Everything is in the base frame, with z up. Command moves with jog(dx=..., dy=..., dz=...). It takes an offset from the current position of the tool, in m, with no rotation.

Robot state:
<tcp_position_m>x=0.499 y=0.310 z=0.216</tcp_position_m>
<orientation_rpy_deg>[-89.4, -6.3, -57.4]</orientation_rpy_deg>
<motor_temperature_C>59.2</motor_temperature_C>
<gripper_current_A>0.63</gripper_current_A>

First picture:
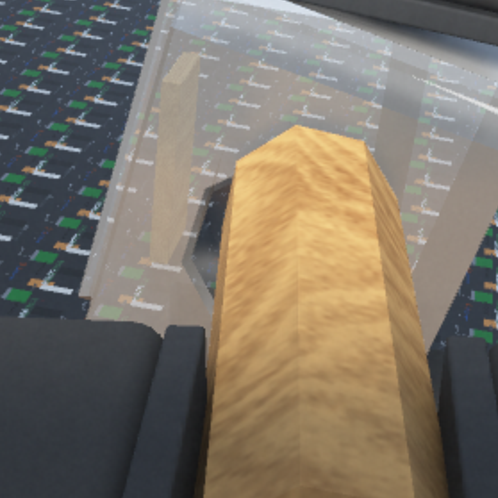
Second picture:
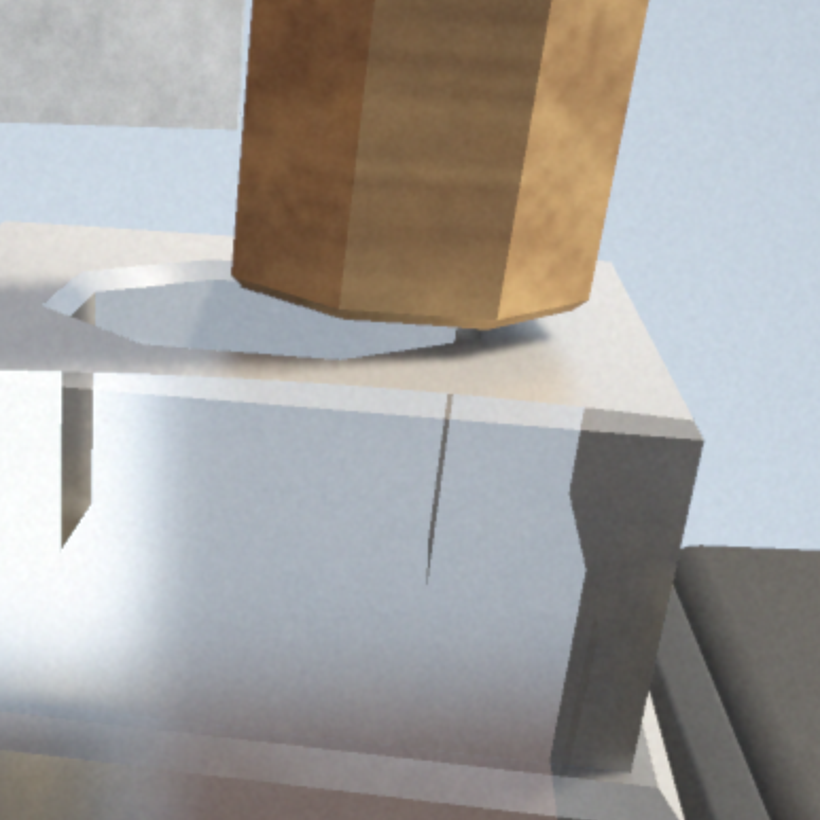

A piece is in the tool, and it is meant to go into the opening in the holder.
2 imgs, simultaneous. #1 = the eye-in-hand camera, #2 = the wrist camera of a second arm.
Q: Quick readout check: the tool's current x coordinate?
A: 0.499
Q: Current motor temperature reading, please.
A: 59.2 C
